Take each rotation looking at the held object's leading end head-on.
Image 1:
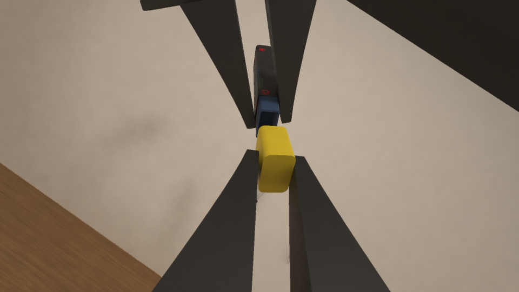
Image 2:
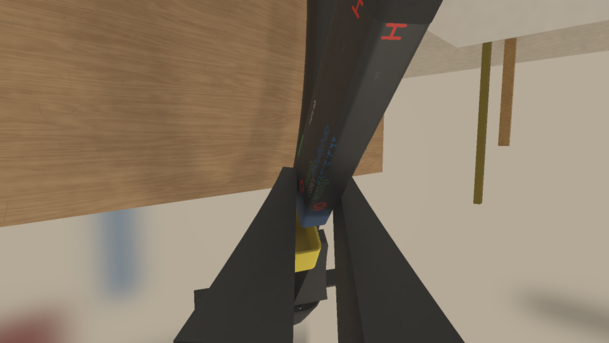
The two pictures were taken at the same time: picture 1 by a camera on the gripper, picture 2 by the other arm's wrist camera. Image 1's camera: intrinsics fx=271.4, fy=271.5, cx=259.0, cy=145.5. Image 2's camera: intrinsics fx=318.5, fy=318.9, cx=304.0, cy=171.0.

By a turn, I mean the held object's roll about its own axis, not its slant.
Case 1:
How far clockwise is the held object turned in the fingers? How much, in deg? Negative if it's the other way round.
0
